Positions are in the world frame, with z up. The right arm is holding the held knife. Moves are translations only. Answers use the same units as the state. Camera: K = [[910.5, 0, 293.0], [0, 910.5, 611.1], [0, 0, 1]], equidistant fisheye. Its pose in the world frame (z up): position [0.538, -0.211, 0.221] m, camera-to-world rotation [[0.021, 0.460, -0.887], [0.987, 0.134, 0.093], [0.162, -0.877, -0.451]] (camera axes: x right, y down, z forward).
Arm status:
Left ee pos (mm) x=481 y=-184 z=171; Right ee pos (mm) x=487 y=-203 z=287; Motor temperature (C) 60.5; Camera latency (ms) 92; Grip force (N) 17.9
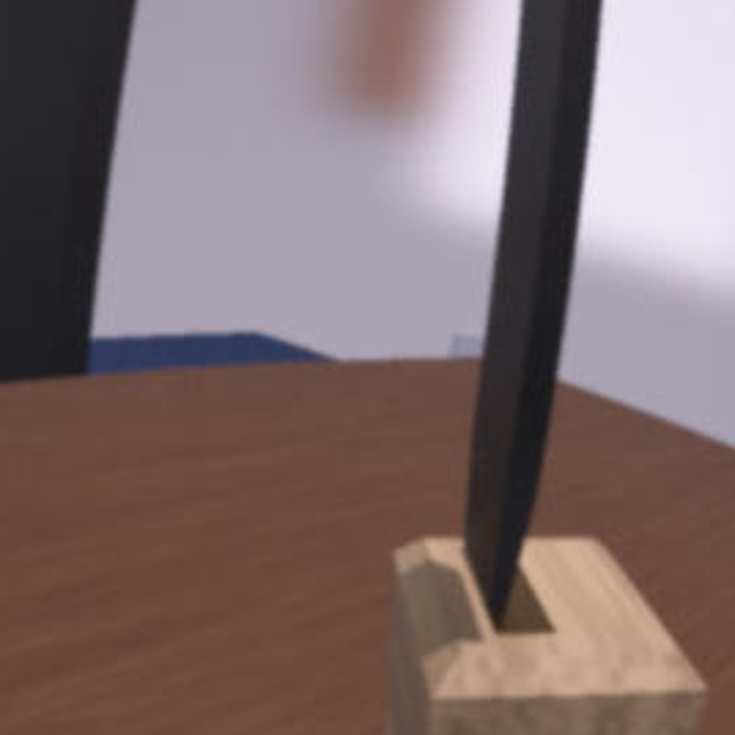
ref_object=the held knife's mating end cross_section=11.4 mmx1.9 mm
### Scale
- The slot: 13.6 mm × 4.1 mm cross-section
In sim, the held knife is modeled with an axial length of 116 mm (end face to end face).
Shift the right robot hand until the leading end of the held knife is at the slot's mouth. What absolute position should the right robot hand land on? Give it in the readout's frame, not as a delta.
x=484 y=-200 z=285
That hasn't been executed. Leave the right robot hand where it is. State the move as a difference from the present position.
x=0 y=0 z=0
